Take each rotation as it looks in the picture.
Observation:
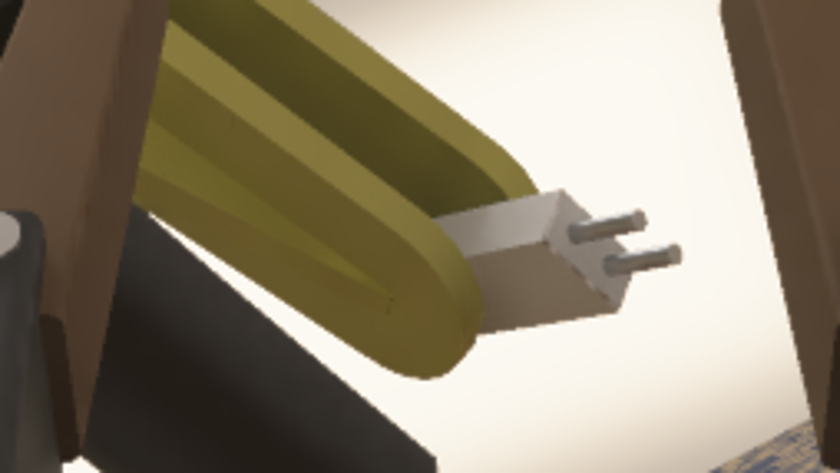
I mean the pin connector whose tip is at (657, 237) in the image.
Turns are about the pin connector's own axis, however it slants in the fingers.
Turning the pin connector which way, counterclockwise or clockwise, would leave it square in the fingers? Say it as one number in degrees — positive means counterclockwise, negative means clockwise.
-18
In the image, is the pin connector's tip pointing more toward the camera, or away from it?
toward
